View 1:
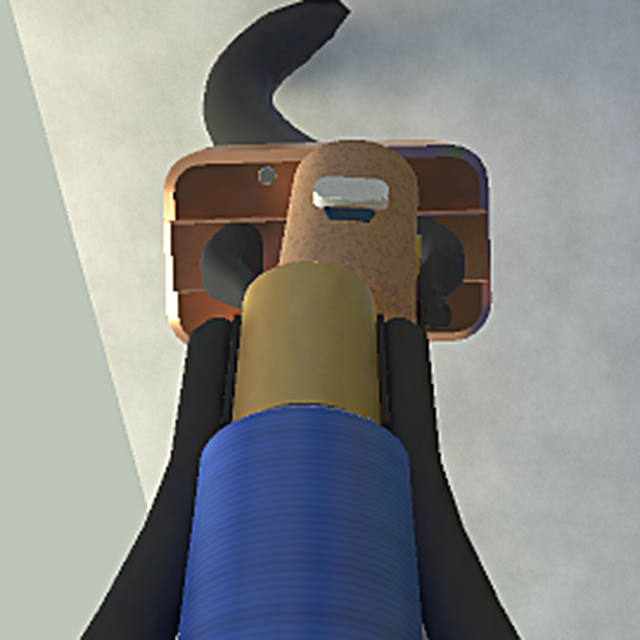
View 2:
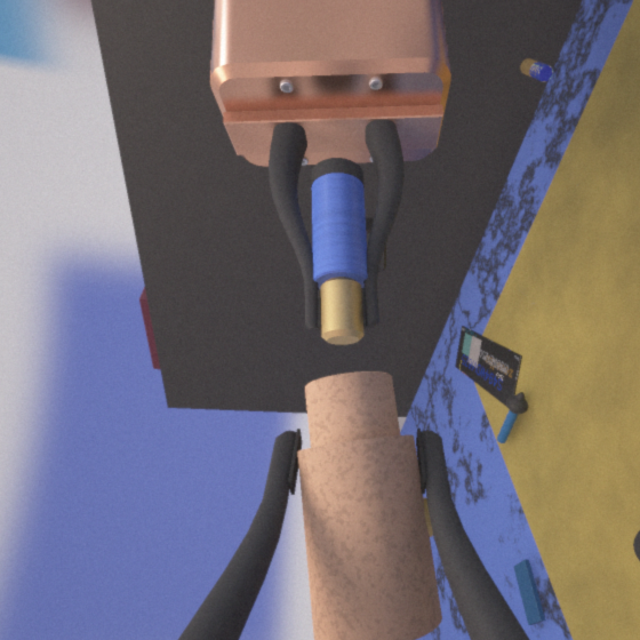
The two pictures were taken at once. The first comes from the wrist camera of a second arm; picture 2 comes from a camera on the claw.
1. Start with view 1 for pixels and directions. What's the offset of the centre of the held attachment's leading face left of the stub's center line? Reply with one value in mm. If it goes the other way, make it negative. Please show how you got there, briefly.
Leading end at [336, 385], stub at [309, 295]
Gap along the axis ≈ 25.4 mm
Pushed straight on, it lands at [337, 520]
Its miss has a component of 28.7 px right
Scale that way ≈ 7.22 px/mm
Offset = 28.7 / 7.22 = 4.0 mm
Final answer: -4.0
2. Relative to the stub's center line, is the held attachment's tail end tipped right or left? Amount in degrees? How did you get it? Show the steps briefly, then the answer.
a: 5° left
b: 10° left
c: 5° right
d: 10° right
Leading end at [336, 385]
50 mm back along its center line: [354, 198]
If it were straight, that would be at [335, 197]
The difference has a component of 19.0 px right
At about 4.56 px/mm, that's 19.0 / 4.56 = 4.2 mm
Its tail end leans asin(4.2 / 50) = 5° that way, so its leading end points left
Final answer: c
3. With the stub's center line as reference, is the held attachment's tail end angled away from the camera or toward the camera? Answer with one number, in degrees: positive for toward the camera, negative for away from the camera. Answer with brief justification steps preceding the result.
Leading end at [336, 385]
50 mm back along its center line: [354, 198]
If it were straight, that would be at [335, 197]
The difference has a component of 0.3 px away from the camera
At about 3.4 px/mm, that's 0.3 / 3.4 = 0.1 mm
Its tail end leans asin(0.1 / 50) = 0° that way
Final answer: 0
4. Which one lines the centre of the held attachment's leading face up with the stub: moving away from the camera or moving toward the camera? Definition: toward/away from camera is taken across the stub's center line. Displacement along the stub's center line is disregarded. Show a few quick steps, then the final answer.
View 1: leading end at [336, 385], stub at [309, 295]
View 2: leading end at [348, 381], stub at [343, 340]
Let g be the gap along the axis, d the offset away from view 1's camera, and s the offset to the right in view 1
s ≈ 4.0 mm
In view 1 it looks -15.7 mm out along the axis: 0.74 g - 0.67 d + 0.02 s = -15.7
In view 2 it looks 10.3 mm out along the axis: 0.96 g - 0.27 d - 0.02 s = 10.3
Solving: g = 25.3 mm, d = 51.5 mm
Final answer: toward
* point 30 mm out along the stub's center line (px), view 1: [313, 142]
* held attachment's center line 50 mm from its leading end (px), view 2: [376, 607]
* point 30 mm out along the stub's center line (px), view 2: [345, 421]
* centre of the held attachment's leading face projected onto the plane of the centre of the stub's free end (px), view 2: [345, 286]
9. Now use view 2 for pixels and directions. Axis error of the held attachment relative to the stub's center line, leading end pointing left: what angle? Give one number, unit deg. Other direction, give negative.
+5
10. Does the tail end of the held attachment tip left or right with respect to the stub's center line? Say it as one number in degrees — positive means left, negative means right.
-5
